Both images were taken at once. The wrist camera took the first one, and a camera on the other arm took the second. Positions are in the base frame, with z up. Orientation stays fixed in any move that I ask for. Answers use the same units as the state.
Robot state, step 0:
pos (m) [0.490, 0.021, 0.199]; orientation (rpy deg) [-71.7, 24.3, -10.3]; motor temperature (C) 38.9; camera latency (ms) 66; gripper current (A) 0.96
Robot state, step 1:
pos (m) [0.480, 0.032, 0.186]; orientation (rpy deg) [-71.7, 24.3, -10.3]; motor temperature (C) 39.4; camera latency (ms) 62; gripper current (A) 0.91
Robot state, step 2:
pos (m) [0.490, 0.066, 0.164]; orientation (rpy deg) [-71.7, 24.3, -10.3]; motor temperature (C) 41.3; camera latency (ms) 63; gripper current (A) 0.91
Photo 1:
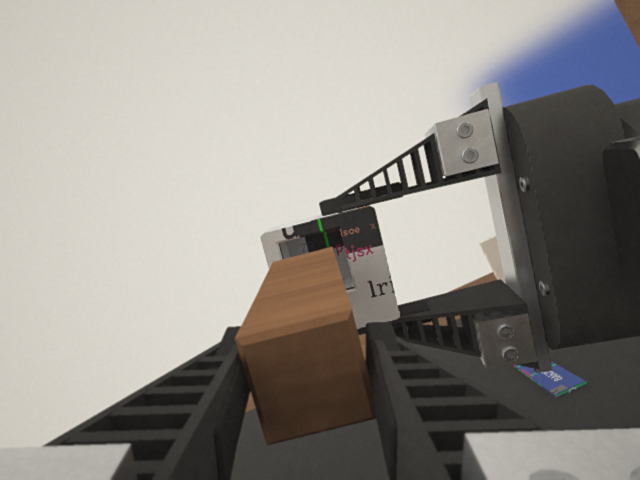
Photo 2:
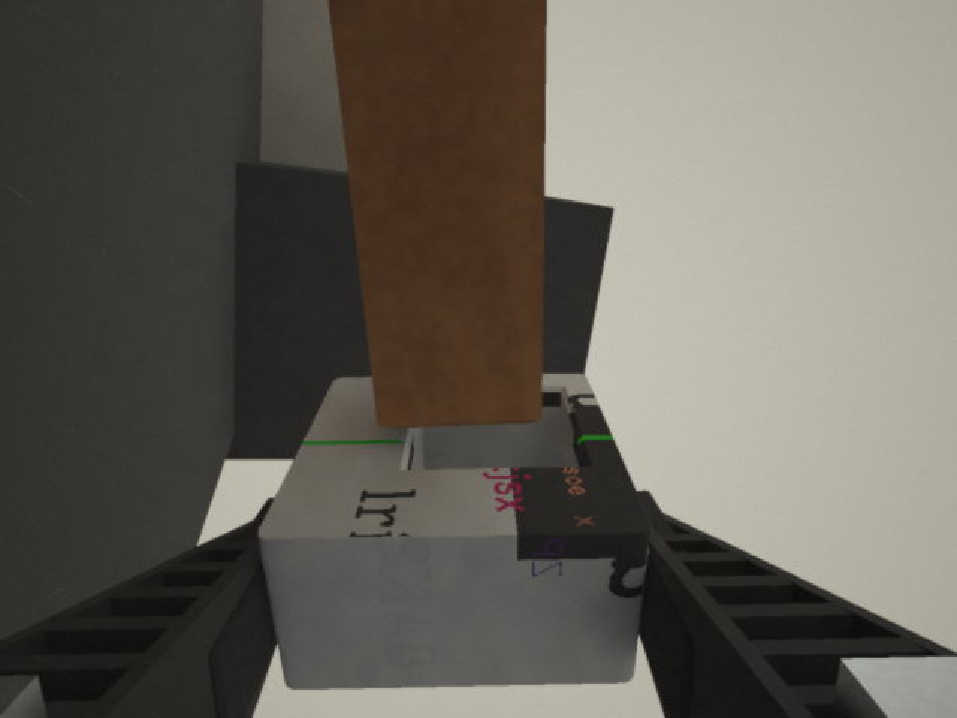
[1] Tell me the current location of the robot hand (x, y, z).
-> [0.490, 0.066, 0.164]
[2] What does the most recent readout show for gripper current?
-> 0.91 A
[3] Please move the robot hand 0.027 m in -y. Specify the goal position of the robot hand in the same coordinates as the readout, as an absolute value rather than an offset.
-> [0.490, 0.039, 0.164]
